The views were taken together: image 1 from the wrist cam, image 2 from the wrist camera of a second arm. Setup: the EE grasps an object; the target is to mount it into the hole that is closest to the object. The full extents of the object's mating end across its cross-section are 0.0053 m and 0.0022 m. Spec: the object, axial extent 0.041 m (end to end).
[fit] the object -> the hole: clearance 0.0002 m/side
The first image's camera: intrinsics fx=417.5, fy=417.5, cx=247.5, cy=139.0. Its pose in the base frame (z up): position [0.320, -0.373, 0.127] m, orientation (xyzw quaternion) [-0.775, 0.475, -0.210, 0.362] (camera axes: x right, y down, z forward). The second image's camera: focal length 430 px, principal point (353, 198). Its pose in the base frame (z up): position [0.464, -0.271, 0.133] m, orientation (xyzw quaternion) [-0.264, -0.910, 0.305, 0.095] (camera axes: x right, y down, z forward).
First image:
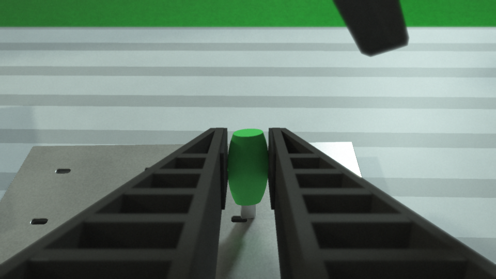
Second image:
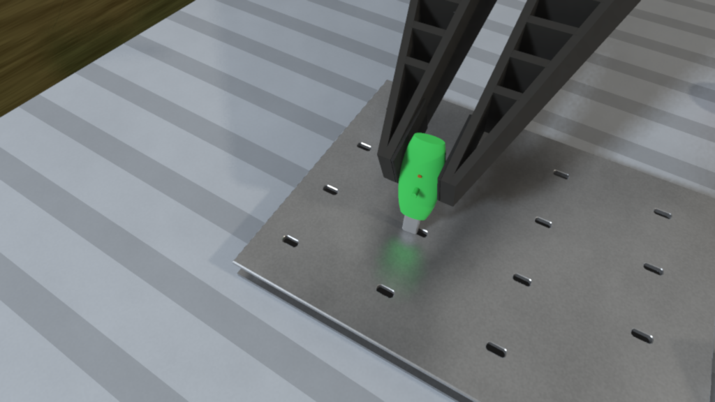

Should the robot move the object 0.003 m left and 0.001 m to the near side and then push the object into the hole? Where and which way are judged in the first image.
Not yet. Swing the object's back end 4° to the far side, pivoting on its tip. Twist it 6° clockwise, as seen from its back end. Then make that move, and slide it straight in.
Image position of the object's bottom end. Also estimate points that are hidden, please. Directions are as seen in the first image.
(248, 215)
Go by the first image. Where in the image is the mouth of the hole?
(239, 219)
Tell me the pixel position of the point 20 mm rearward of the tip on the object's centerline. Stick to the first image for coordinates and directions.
(248, 179)
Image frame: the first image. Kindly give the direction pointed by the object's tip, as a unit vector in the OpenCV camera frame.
[0.00, 0.71, 0.70]
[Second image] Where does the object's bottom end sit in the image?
(409, 229)
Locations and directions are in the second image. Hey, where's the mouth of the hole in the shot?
(419, 231)
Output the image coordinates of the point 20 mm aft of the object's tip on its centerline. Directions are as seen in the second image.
(418, 190)
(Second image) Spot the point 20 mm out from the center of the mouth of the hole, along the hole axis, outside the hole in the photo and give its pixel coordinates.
(428, 195)
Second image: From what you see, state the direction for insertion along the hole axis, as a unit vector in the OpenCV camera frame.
[-0.01, 0.61, 0.80]
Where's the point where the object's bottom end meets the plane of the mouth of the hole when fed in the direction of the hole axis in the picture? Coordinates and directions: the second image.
(409, 230)
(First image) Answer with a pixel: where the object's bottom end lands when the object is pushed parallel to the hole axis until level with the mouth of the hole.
(248, 216)
